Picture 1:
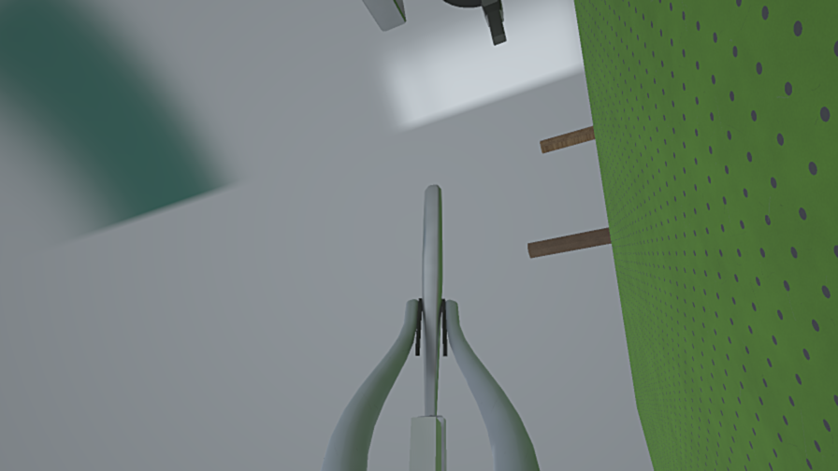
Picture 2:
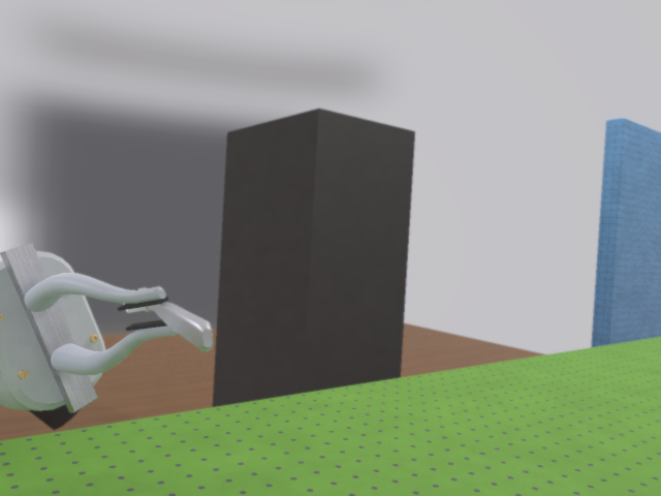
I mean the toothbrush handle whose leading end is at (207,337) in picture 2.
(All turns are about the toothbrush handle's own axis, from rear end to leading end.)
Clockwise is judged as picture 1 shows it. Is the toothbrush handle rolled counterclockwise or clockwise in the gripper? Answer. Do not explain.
Counterclockwise

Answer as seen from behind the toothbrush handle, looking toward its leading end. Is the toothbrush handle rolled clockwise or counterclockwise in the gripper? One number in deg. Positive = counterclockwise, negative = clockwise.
14

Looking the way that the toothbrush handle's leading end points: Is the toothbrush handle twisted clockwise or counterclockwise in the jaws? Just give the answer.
Counterclockwise

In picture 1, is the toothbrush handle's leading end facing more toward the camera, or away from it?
Away
